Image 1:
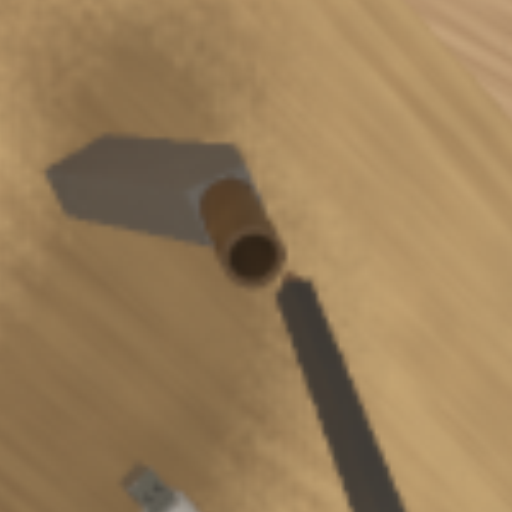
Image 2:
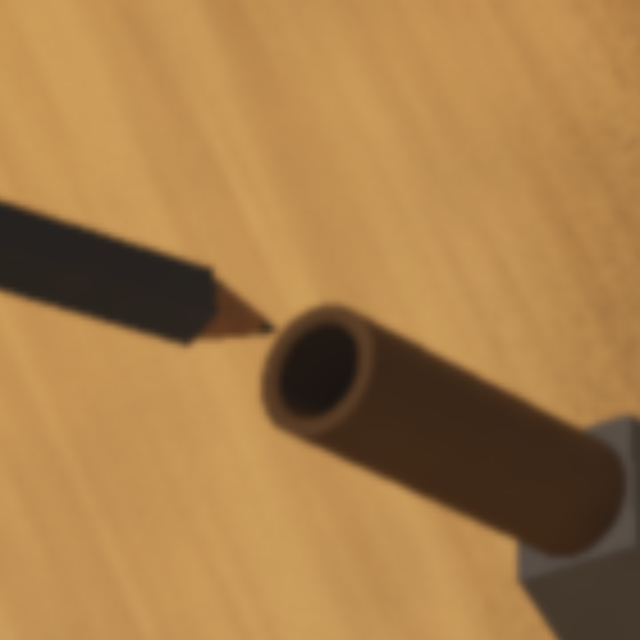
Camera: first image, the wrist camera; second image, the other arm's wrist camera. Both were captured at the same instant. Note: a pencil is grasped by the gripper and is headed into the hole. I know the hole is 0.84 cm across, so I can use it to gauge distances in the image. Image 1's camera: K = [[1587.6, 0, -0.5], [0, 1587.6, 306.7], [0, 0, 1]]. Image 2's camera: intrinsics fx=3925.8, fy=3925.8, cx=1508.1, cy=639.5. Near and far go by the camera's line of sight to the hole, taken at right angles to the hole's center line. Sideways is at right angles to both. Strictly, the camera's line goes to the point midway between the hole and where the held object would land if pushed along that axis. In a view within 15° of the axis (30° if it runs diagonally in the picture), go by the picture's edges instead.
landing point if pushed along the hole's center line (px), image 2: [356, 371]
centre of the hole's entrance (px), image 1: [253, 257]
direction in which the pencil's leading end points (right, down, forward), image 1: [0.00, -0.44, 0.90]
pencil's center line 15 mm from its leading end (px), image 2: [135, 287]
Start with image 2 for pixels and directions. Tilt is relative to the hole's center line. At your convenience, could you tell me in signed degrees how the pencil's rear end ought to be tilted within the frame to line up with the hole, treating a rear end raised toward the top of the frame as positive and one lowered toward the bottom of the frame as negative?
+7°
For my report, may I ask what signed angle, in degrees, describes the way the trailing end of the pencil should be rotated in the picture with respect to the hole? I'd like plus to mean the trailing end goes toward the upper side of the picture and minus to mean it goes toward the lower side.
+7°
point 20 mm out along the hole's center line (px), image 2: [146, 285]
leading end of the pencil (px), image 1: [287, 272]
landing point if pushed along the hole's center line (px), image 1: [277, 254]
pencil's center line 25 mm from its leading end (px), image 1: [312, 338]
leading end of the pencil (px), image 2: [273, 329]
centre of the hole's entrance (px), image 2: [316, 369]
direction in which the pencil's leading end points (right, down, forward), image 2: [0.43, 0.15, 0.89]
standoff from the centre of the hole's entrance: 10.2 mm
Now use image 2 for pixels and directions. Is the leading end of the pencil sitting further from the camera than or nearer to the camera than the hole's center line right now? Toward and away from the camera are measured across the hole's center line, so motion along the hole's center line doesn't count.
nearer
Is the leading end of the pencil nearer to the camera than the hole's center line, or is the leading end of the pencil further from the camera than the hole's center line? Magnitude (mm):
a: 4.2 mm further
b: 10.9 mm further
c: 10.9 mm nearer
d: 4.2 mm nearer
d
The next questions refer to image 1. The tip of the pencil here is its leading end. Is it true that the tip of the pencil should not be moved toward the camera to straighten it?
Yes
